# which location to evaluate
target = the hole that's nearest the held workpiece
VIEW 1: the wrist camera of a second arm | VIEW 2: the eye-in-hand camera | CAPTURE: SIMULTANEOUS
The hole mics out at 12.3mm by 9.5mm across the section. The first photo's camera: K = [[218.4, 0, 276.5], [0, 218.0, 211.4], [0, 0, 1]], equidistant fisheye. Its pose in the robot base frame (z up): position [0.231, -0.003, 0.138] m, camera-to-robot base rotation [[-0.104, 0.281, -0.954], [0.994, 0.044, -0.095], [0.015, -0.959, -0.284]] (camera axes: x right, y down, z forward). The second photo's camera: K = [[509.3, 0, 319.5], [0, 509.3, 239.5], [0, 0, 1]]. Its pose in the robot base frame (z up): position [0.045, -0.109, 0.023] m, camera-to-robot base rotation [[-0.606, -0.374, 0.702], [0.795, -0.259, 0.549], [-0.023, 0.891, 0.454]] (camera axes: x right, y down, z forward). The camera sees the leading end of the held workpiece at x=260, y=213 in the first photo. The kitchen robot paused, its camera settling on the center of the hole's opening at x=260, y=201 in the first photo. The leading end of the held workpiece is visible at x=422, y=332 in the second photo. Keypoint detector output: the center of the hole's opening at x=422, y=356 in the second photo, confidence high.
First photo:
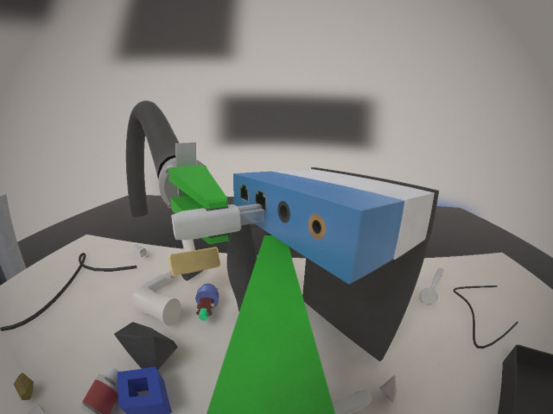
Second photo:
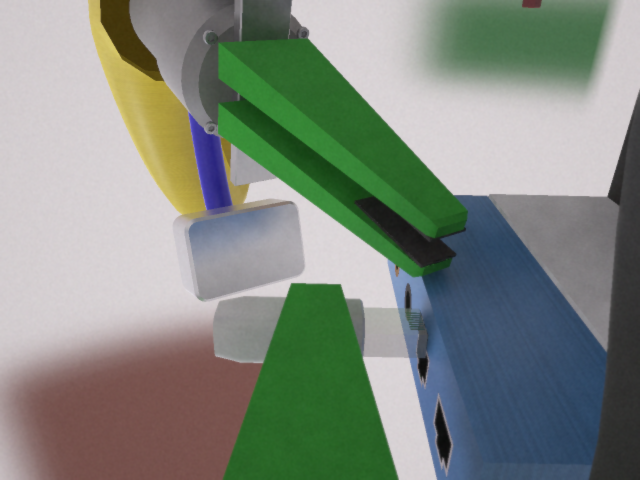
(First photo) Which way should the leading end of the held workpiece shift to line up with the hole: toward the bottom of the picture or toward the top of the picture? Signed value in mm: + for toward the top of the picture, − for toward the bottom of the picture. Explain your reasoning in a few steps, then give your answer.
Tip at x=260, y=213, hole at x=260, y=201
Gap along the axis ≈ 0.6 mm
Pushed straight in, it lands at x=261, y=213
Its miss has a component of 11.7 px toward the bottom of the picture
Scale that way ≈ 1.7 px/mm
Offset = 11.7 / 1.7 = 6.9 mm
=> 6.9
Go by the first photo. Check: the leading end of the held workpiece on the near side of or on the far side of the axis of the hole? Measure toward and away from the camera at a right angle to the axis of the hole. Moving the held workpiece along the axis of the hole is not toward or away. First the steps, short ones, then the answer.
The first photo: tip at x=260, y=213, hole at x=260, y=201
The second photo: tip at x=422, y=332, hole at x=422, y=356
Let g be the gap along the axis, d the offset away from the first photo's camera, and s the offset downward in the first photo
s ≈ 6.9 mm
In the first photo it looks 1.2 mm out along the axis: 0.89 g + 0.45 d - 0.01 s = 1.2
In the second photo it looks -0.2 mm out along the axis: 0.98 g - 0.19 d - 0.08 s = -0.2
Solving: g = 0.7 mm, d = 1.5 mm
=> Far side
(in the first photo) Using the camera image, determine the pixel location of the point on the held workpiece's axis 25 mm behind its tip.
x=219, y=219
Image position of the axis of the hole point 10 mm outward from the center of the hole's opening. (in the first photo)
x=245, y=203
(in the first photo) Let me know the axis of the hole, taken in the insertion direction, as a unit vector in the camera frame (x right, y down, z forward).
[0.85, -0.14, 0.51]
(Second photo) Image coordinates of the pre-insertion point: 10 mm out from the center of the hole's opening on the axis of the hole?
x=382, y=355
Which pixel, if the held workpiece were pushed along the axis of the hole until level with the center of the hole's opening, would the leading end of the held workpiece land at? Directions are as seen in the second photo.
x=425, y=332
